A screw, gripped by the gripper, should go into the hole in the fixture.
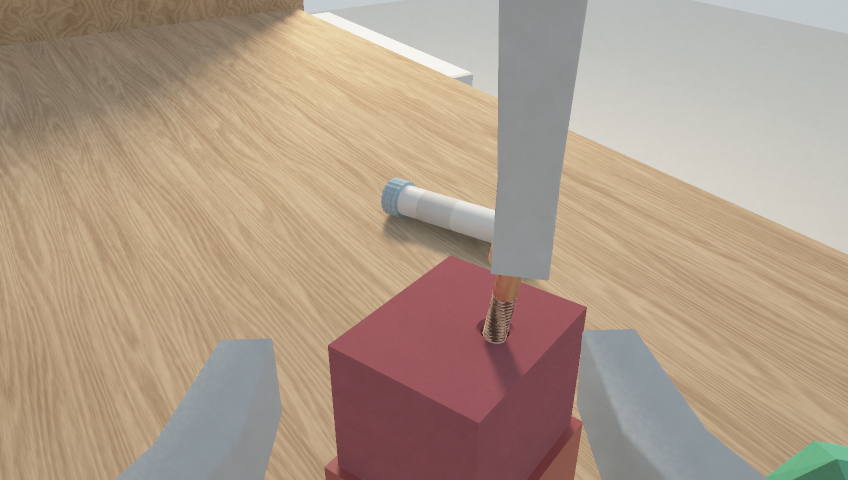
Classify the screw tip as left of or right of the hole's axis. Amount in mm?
0.1 mm left
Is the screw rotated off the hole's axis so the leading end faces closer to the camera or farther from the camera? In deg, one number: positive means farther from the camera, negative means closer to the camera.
+1
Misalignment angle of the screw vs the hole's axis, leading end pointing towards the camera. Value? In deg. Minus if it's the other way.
-1
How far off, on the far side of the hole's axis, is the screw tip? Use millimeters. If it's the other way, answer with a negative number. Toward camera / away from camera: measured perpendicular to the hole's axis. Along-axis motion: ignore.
-3.9
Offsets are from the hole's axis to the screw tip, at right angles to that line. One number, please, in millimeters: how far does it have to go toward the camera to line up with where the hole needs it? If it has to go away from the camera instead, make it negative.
-3.9 mm
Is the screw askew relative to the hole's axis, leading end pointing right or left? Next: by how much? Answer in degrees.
8° left
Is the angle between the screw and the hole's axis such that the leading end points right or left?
left
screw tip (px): (494, 336)
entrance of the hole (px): (495, 328)
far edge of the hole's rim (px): (495, 320)
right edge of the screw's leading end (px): (505, 338)
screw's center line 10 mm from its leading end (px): (502, 304)
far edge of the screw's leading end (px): (494, 329)
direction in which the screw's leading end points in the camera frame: [-0.14, 0.83, 0.53]
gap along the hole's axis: 0.5 mm
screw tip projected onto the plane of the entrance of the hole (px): (494, 338)
